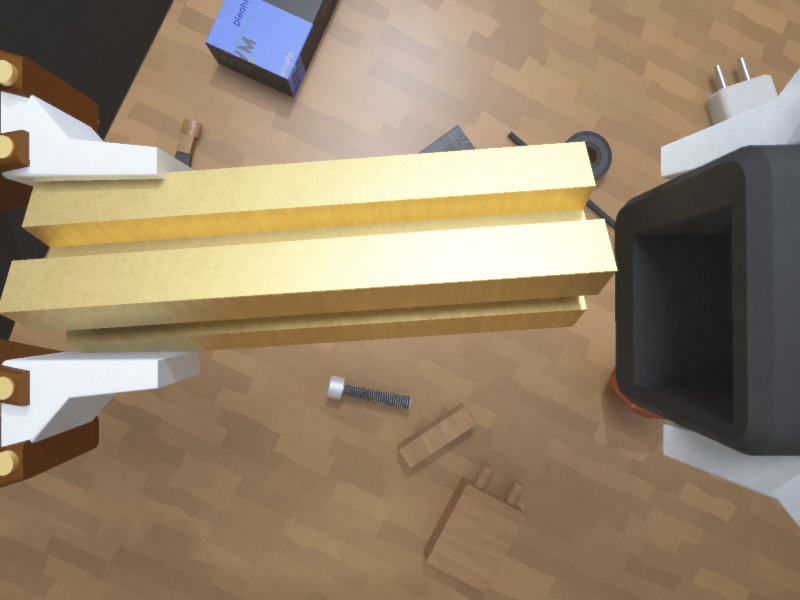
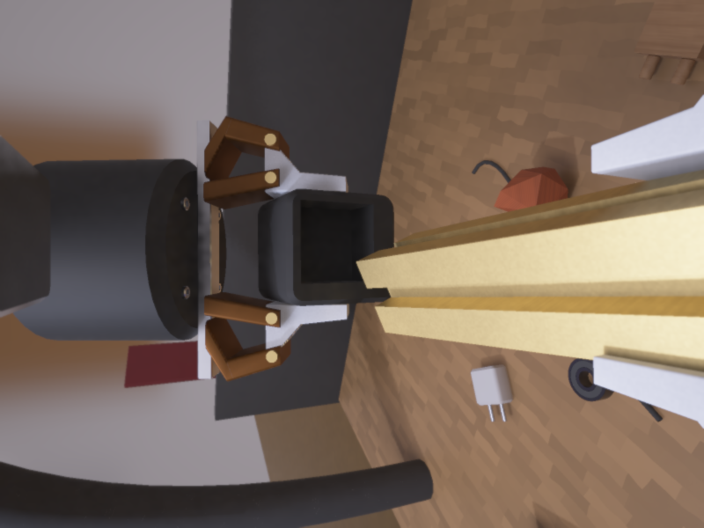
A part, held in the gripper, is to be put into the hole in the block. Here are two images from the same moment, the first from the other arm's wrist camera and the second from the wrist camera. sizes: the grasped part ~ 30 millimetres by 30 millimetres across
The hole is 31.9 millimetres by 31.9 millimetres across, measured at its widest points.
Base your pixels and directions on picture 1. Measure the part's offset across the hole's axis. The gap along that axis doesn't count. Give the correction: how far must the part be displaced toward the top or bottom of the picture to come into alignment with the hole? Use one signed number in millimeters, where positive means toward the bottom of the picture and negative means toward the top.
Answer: +14 mm
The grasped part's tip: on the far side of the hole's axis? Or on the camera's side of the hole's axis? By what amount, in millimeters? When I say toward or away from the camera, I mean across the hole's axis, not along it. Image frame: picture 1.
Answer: far side, 24 mm
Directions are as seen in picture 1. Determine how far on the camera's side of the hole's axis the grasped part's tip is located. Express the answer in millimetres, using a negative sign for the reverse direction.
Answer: -24
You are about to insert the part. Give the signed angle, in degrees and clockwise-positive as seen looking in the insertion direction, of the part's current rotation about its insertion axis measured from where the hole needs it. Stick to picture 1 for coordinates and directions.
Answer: -23°
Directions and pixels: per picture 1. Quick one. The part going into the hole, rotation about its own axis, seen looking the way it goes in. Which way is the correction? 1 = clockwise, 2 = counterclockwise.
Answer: 1
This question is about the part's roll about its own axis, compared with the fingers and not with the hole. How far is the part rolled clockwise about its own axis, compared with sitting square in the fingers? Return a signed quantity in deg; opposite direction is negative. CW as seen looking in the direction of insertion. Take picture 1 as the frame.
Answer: -23
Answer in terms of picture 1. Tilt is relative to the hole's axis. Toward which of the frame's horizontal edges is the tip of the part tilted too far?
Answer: Toward the top edge
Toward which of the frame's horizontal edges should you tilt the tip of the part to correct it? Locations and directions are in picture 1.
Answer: Toward the bottom edge
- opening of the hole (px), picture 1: x=674, y=312
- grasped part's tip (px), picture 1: x=578, y=240
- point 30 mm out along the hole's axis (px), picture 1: x=504, y=313
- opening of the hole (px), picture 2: x=338, y=242
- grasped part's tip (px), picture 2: x=400, y=281
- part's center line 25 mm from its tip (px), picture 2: x=439, y=278
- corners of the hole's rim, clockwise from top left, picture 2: x=300, y=199, x=373, y=204, x=374, y=281, x=300, y=283
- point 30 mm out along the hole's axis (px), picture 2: x=377, y=237
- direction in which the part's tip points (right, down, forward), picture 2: [-0.46, 0.07, 0.89]
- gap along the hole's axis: 9 mm
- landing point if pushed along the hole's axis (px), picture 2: x=388, y=280
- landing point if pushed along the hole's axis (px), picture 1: x=618, y=240
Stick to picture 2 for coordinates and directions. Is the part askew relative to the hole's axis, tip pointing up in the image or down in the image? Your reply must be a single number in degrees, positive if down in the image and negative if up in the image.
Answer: +4
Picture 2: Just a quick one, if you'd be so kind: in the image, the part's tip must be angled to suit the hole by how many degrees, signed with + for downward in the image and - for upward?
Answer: -4°
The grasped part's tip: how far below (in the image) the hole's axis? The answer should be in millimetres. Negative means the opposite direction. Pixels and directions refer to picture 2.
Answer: +16
